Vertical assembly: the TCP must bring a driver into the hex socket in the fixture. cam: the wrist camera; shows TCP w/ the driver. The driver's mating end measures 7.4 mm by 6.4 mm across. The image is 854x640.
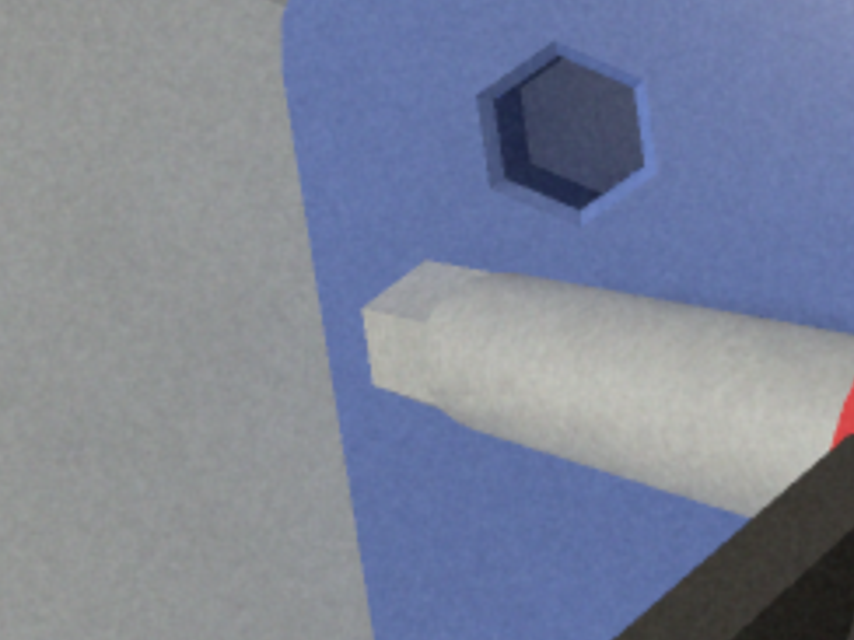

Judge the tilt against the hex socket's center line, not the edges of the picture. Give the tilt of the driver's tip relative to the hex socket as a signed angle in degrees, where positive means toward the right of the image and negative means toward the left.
-28°
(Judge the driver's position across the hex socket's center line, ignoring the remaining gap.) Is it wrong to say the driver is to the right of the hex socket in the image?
Yes
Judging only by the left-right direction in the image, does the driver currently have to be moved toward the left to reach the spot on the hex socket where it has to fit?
No
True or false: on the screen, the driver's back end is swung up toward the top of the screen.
True
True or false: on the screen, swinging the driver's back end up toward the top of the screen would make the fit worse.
True
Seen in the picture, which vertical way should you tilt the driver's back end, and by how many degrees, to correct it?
Down, 3°
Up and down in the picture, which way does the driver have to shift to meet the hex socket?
Up
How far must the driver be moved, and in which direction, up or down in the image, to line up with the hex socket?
9 mm up
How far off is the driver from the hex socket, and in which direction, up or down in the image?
9 mm down
